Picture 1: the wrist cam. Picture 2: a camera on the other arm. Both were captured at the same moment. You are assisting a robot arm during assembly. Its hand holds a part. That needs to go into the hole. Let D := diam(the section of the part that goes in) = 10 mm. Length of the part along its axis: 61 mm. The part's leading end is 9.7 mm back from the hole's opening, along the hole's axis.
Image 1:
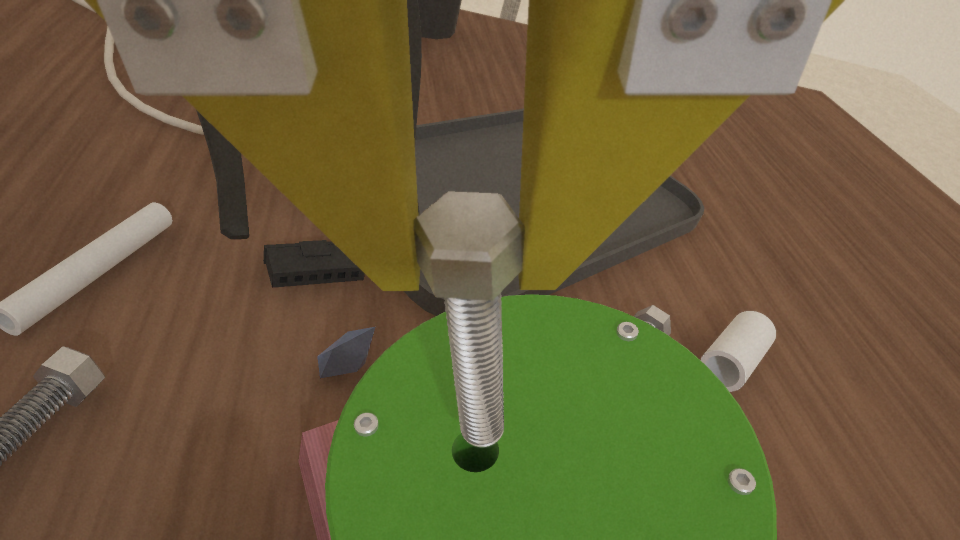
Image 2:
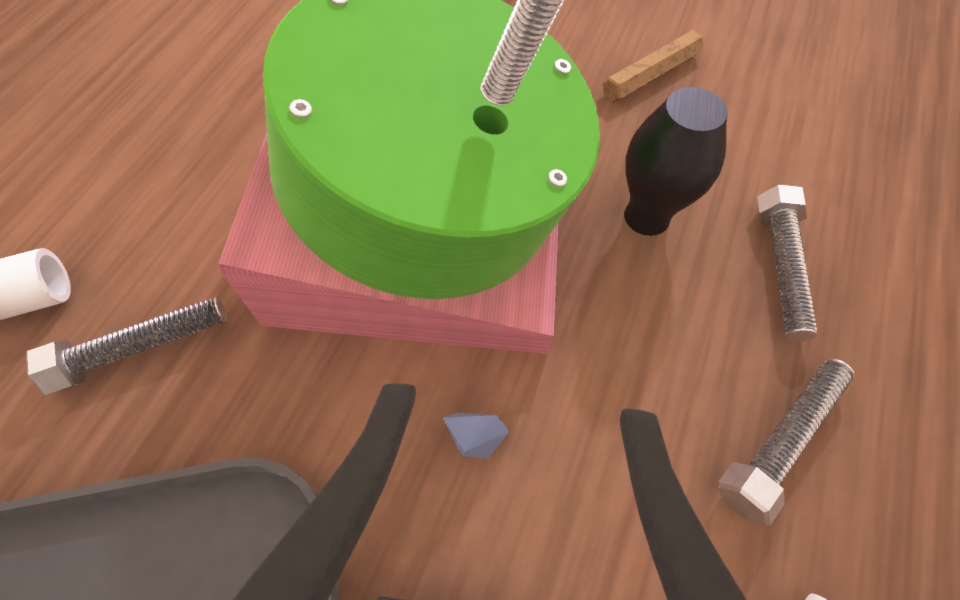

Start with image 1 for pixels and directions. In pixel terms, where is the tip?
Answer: (482, 428)
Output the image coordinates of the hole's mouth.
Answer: (475, 450)
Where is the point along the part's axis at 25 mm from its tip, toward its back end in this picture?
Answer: (477, 361)
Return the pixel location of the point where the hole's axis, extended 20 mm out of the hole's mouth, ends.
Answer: (475, 402)
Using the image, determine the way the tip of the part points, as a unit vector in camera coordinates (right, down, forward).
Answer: [0.04, 0.70, 0.71]
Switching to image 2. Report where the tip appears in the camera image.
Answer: (496, 93)
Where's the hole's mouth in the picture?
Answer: (490, 119)
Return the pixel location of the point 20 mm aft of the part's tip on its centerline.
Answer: (523, 36)
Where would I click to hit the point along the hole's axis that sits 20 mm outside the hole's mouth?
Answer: (512, 67)
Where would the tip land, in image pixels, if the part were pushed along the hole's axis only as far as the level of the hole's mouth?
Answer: (486, 117)
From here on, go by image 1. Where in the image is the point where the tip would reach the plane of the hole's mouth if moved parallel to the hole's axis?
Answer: (481, 450)
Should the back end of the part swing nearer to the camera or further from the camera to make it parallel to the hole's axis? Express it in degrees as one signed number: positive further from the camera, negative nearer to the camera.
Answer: 0
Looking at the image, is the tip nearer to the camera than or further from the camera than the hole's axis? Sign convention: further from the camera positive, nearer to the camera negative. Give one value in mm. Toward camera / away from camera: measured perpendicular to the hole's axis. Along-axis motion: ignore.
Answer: 0
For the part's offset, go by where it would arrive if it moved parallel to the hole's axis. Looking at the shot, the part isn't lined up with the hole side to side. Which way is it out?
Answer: Right
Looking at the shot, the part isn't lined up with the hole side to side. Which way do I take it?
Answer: Left
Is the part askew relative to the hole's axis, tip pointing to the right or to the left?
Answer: Right
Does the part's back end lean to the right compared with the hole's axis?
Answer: No
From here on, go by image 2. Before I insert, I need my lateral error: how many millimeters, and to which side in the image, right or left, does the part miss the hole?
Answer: 1 mm, left
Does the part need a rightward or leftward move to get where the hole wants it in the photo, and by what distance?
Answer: Rightward, 1 mm
